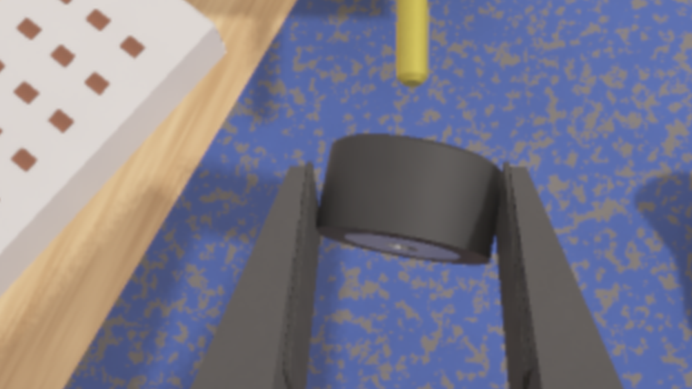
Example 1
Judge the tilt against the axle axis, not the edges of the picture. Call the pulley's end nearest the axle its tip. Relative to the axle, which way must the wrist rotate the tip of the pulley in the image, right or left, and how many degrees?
Left, 9.9 degrees
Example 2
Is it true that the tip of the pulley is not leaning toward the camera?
No
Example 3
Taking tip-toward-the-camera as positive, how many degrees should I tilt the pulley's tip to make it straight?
-3.2 degrees
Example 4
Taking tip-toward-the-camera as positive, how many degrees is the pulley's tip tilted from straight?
3.2 degrees
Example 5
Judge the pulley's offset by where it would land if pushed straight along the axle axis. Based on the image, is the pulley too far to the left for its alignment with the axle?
No
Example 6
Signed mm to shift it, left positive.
1.1 mm
